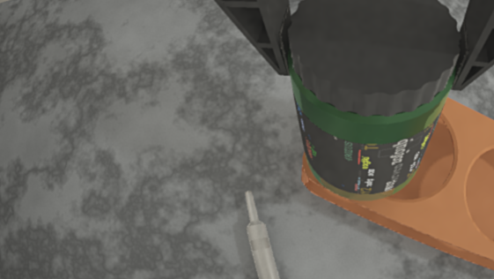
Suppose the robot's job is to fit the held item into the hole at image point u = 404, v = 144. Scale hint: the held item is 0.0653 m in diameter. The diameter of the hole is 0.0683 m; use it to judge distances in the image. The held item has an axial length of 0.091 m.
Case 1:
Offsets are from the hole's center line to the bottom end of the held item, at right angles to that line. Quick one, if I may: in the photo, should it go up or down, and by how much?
Up, 7.6 mm
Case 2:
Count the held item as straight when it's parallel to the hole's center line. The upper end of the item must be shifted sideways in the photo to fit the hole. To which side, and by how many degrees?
Right, 8°
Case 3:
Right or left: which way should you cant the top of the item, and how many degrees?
Right, 8 degrees
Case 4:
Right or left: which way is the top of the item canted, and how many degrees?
Left, 8 degrees
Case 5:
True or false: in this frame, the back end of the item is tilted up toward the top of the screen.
True
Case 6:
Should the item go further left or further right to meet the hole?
right
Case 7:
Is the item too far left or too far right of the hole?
left
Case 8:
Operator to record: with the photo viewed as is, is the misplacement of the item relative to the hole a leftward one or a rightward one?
Leftward
